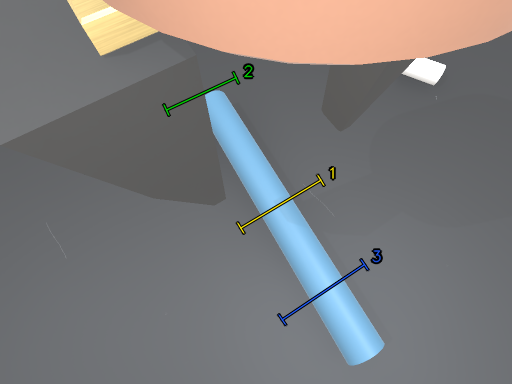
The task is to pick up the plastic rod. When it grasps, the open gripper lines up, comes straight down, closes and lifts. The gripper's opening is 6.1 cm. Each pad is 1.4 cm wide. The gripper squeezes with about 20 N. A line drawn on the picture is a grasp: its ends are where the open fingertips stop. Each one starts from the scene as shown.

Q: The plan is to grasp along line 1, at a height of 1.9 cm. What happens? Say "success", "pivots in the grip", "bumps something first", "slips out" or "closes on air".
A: slips out

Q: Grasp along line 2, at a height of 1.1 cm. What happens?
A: The fingers miss it, and close on air.

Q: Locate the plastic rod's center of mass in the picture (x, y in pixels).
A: (276, 206)
